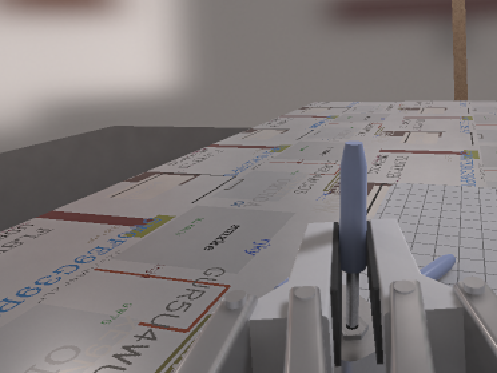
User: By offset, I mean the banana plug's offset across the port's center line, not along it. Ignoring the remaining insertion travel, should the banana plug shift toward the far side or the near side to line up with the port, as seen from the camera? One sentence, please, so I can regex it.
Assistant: It should shift toward the far side.
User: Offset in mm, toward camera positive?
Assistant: 4.3 mm
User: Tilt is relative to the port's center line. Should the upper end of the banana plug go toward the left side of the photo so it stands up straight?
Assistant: Yes
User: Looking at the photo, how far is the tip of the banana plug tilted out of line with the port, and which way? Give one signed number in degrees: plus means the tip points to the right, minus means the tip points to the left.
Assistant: -3°
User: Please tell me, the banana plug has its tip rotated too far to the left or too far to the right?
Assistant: Too far to the left.
